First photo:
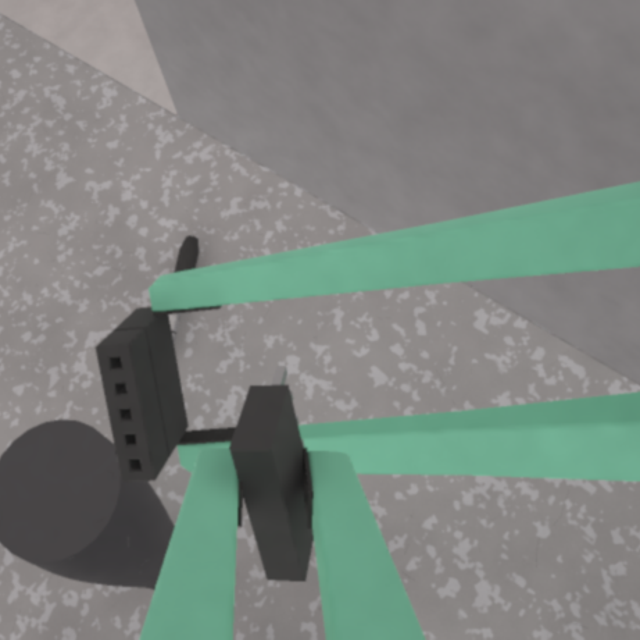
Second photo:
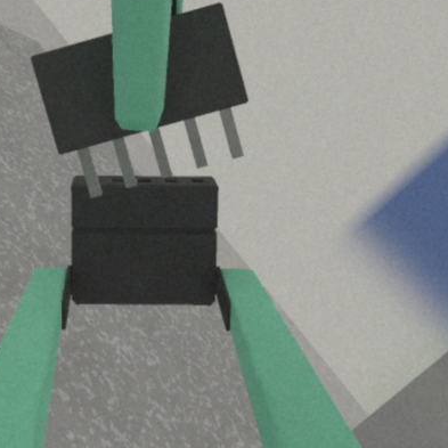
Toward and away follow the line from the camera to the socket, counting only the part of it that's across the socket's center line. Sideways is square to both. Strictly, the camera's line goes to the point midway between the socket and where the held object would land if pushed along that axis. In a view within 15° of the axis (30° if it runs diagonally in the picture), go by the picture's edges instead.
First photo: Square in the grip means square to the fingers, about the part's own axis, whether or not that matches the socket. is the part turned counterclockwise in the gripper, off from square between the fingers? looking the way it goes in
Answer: yes
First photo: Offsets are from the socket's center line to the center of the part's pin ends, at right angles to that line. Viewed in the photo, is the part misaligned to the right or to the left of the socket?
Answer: Right
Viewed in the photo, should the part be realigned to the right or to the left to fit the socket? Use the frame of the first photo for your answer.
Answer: Left
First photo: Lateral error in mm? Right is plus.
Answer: 25.7 mm
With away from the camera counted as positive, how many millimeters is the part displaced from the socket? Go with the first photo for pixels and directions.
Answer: -22.3 mm
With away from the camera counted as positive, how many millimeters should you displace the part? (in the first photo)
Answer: 22.3 mm
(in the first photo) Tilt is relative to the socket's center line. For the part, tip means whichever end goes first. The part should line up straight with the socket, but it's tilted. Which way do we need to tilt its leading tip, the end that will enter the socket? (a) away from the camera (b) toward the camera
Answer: a
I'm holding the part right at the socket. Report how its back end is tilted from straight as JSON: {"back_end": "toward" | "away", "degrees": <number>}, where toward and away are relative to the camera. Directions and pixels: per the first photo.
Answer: {"back_end": "away", "degrees": 15}
